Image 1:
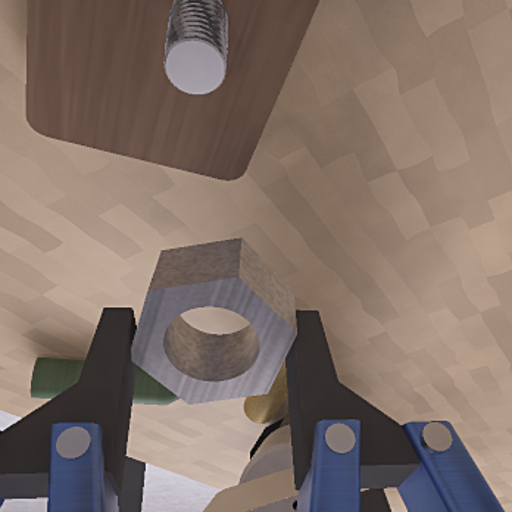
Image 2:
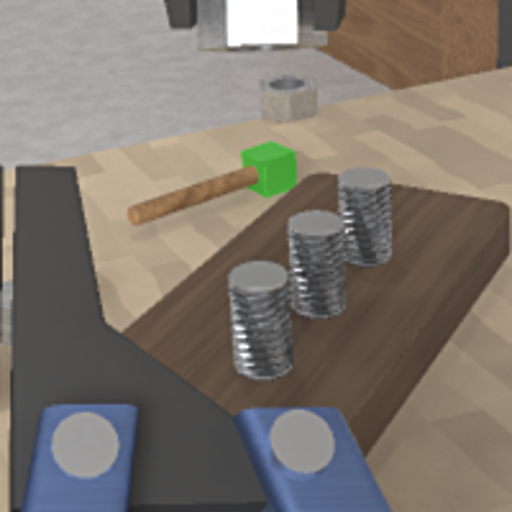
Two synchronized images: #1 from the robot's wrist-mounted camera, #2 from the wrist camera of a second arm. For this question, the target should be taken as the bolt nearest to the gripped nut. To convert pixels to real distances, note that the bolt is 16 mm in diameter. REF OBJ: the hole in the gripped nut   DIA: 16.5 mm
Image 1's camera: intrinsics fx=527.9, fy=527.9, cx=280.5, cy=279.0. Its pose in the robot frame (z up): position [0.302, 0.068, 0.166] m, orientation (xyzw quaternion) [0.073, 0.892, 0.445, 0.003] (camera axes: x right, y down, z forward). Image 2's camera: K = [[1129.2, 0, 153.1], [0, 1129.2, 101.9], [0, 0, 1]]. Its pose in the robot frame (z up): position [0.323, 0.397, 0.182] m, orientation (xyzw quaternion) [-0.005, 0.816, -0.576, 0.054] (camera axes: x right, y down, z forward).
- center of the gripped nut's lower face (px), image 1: (217, 300)
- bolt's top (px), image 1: (195, 68)
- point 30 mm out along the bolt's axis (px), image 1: (189, 145)
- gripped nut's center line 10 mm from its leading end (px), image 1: (213, 333)
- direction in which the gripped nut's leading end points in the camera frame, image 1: [-0.03, -0.53, 0.84]
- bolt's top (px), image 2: (258, 274)
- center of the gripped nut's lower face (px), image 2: (262, 48)
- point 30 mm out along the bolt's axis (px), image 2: (251, 166)
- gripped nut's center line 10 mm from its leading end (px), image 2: (260, 4)
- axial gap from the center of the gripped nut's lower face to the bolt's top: 63.8 mm
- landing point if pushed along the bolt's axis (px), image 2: (275, 295)
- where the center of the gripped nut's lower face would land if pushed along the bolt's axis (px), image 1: (220, 104)

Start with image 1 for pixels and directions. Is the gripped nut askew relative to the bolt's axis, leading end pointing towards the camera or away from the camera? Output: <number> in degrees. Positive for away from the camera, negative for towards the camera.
20

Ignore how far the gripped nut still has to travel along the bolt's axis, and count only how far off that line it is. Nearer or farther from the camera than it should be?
farther

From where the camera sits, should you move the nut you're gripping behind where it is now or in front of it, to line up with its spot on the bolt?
In front

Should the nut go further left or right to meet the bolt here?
left

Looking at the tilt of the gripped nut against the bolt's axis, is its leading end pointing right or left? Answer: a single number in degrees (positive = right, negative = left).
5

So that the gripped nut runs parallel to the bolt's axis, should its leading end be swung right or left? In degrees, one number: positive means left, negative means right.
5
